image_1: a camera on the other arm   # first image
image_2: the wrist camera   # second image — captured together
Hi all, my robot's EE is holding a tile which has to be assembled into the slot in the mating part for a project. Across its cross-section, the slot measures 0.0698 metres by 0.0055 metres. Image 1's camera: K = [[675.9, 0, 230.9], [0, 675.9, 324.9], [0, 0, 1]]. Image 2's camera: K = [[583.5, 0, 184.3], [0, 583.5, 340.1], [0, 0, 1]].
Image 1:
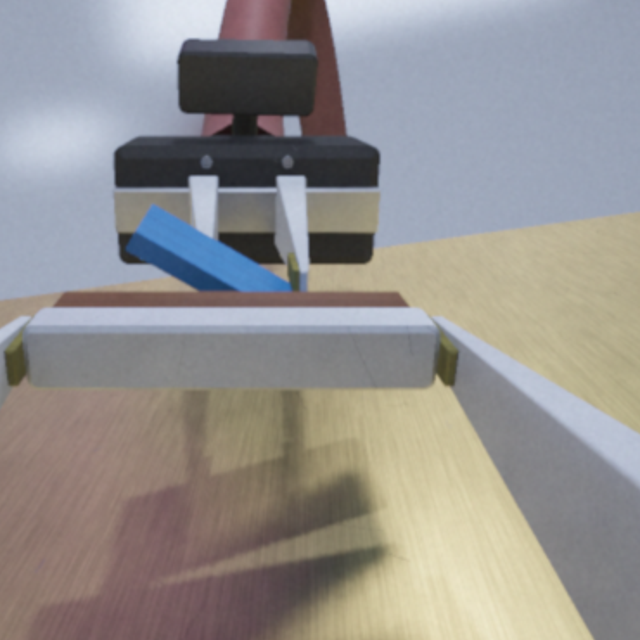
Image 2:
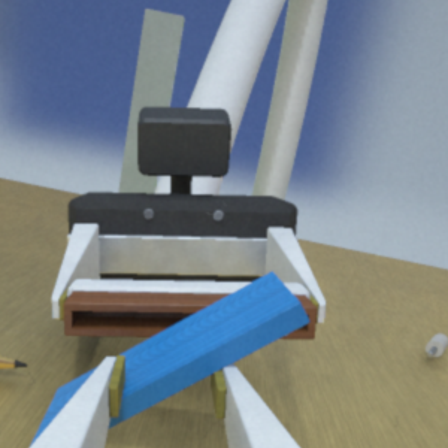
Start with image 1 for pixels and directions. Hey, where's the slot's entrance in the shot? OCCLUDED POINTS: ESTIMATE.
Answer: (231, 312)
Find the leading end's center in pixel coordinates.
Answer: (260, 314)
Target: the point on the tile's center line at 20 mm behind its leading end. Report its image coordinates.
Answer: (257, 289)
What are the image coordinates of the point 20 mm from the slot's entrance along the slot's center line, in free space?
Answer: (231, 287)
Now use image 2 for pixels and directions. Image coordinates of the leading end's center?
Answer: (167, 338)
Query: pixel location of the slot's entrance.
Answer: (190, 321)
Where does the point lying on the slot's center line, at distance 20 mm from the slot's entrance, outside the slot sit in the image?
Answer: (193, 342)
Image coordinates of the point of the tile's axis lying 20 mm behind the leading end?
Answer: (166, 362)
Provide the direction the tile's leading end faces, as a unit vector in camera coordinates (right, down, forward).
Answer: [-0.02, -0.30, 0.95]
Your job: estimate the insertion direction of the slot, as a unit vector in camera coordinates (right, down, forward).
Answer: [-0.02, -0.30, 0.95]
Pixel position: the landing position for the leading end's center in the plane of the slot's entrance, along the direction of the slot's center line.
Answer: (167, 331)
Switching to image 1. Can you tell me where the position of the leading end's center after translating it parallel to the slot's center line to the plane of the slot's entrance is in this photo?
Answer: (261, 325)
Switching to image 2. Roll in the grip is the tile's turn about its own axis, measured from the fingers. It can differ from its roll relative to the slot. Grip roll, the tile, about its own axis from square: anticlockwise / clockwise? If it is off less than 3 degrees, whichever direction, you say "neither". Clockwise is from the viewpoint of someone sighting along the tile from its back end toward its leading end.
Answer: Anticlockwise
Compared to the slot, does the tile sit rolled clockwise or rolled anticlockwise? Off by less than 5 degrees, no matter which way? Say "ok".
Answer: Anticlockwise
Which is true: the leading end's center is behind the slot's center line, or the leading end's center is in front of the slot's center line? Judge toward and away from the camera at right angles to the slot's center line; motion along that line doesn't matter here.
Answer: Behind
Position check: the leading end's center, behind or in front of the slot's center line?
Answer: Behind
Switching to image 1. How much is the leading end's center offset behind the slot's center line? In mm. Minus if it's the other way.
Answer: 3
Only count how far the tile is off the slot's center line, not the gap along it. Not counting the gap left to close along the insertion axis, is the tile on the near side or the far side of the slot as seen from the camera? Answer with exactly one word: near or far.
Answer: far
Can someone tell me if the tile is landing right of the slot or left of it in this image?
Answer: It's landing right of it.
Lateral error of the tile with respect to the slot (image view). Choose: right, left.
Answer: Right
